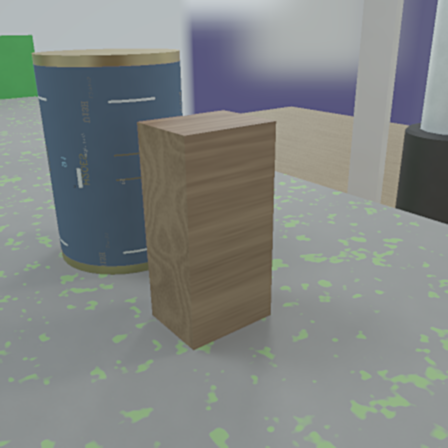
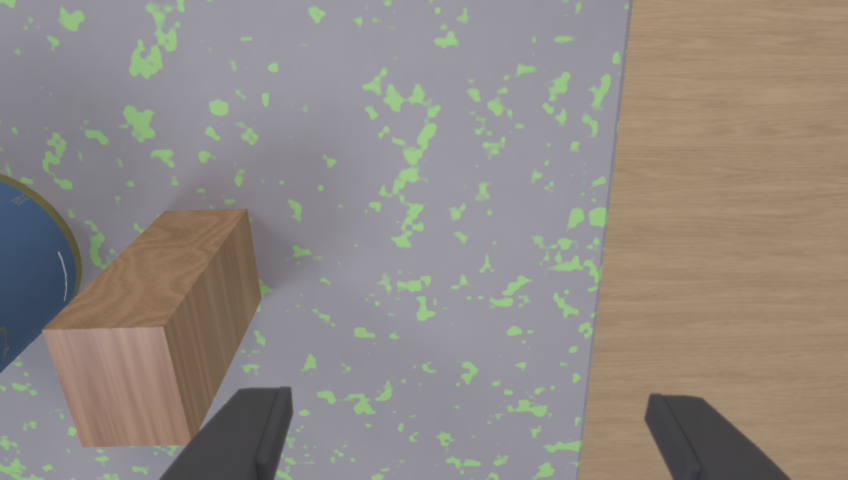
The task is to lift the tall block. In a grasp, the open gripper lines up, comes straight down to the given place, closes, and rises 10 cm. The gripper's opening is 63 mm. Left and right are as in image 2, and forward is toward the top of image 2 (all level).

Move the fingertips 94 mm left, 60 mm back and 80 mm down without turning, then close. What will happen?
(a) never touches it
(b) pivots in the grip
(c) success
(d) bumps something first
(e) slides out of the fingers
c

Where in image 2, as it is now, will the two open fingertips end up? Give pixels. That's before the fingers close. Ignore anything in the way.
(77, 386) and (263, 390)
